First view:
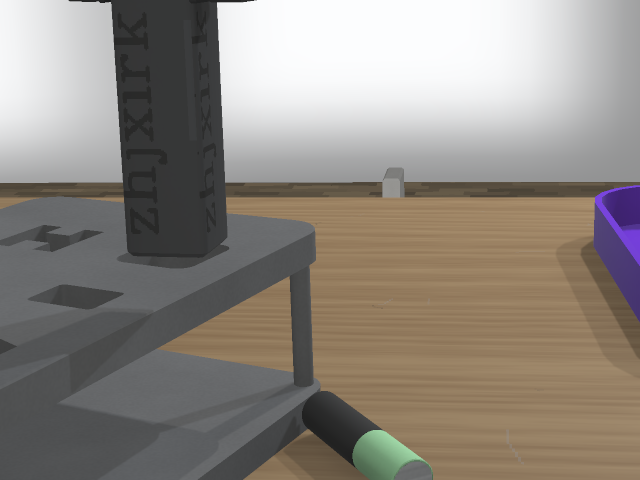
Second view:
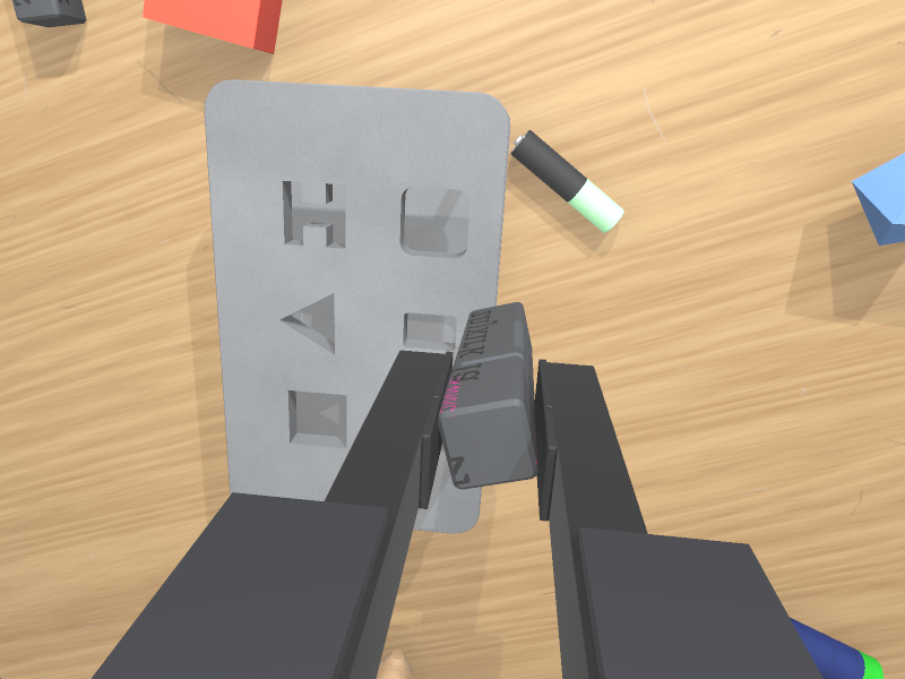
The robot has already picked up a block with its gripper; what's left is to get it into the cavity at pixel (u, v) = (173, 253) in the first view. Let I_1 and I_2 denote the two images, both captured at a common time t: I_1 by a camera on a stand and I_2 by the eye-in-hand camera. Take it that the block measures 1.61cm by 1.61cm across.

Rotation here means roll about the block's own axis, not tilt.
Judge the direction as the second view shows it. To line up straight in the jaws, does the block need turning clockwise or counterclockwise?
Clockwise
